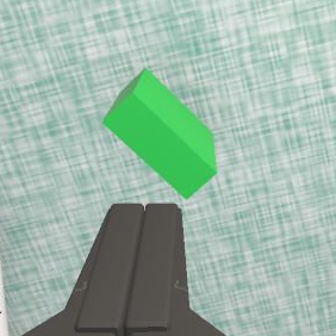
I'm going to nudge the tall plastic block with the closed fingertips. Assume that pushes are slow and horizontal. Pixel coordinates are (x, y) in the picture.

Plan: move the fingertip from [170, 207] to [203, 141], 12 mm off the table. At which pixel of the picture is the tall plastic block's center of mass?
[164, 128]

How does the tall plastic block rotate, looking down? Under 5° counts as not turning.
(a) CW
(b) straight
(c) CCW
c
